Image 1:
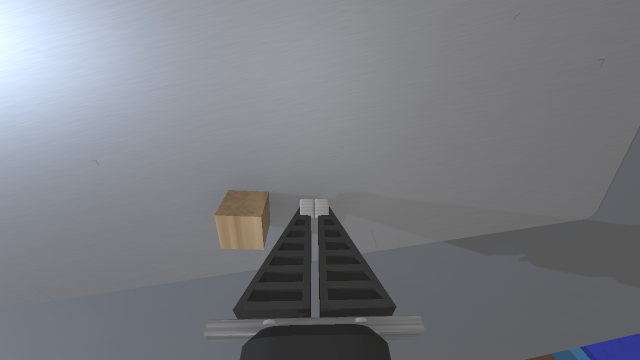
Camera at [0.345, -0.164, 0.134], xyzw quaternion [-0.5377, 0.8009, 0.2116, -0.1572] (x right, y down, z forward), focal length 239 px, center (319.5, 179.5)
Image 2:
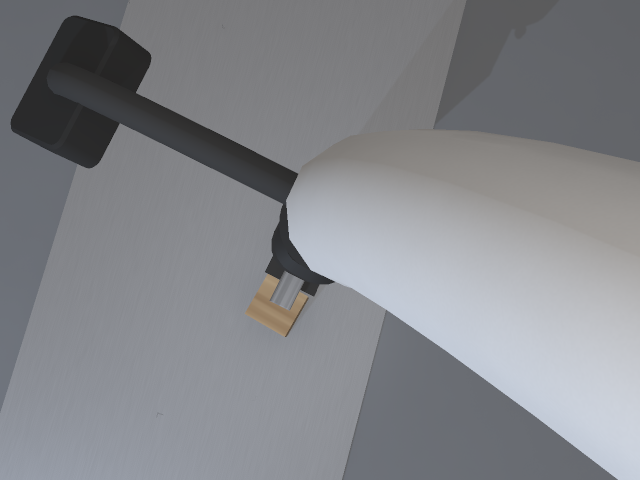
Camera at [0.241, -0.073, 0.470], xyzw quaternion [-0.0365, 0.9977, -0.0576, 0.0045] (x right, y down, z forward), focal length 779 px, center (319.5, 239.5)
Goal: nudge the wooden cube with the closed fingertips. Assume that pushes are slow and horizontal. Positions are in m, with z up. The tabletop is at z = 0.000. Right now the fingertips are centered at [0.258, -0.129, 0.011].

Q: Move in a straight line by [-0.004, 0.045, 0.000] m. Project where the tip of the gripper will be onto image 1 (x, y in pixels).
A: [256, 232]

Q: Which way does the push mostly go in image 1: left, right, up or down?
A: left

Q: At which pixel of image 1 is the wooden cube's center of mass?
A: [245, 219]

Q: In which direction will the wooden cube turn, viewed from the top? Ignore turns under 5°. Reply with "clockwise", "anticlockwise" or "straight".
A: clockwise

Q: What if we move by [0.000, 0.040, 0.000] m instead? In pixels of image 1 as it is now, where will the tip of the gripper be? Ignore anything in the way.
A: [259, 226]

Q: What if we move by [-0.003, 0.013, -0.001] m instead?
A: [297, 217]
